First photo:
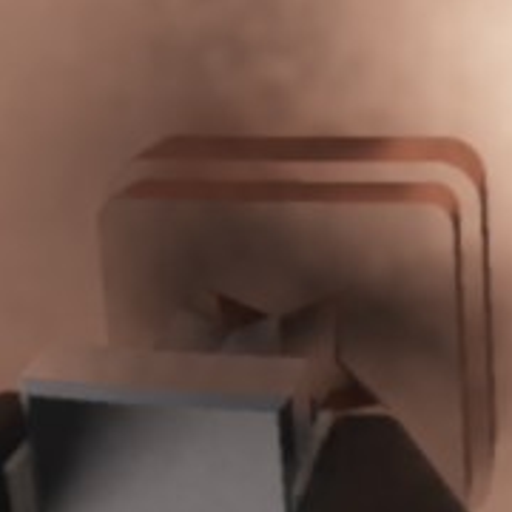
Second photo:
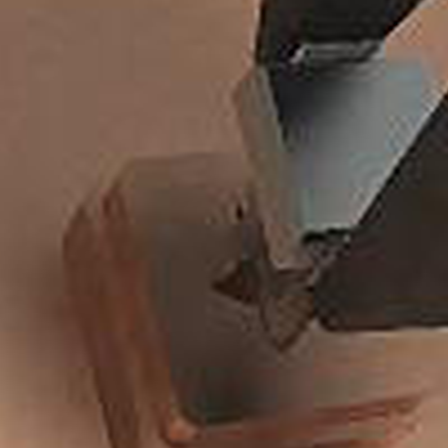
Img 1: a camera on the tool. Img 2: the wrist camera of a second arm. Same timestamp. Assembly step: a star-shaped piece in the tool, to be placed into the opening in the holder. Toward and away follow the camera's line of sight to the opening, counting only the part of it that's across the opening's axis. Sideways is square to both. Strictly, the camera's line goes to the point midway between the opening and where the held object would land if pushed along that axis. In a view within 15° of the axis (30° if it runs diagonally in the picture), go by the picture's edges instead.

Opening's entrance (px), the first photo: (280, 377)
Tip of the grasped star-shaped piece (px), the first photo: (235, 374)
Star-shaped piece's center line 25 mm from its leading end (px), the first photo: (172, 495)
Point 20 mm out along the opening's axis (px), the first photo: (231, 467)
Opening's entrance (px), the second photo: (285, 274)
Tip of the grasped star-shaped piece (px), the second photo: (279, 240)
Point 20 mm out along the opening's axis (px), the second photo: (346, 205)
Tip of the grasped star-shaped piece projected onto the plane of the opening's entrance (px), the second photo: (278, 241)
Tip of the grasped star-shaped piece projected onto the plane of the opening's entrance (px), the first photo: (236, 373)

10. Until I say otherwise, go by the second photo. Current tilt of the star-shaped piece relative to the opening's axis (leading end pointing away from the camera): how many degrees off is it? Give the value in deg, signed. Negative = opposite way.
2

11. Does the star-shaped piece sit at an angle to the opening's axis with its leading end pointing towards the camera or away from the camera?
Away

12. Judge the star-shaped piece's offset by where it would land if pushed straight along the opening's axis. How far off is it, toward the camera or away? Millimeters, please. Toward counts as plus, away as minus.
-2.9 mm

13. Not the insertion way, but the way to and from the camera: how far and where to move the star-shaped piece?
2.9 mm closer to the camera

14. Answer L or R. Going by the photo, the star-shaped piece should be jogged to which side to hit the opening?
R

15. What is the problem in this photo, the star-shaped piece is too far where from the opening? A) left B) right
A

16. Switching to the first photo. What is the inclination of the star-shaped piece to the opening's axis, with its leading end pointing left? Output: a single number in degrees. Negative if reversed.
2

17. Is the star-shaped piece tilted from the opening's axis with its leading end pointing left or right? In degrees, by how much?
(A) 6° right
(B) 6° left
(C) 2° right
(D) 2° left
D
